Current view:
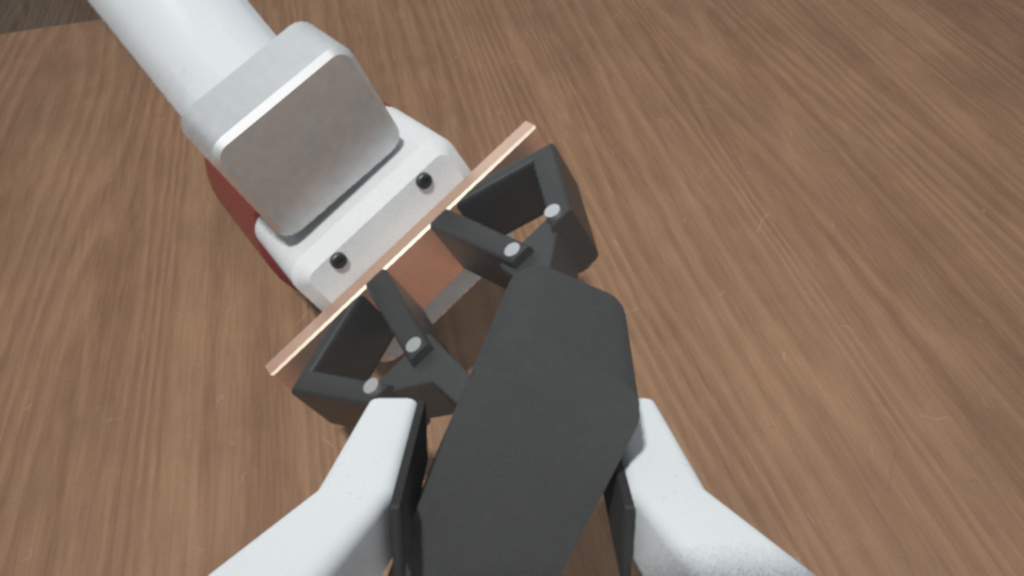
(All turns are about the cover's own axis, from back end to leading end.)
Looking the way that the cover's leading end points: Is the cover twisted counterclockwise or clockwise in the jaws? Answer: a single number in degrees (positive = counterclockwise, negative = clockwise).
-22.4

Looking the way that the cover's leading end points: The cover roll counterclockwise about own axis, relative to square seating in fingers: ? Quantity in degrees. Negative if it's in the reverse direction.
-22.4

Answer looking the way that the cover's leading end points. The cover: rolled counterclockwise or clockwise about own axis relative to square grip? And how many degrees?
Clockwise, 22.4°

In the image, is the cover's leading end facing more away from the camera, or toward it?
Away
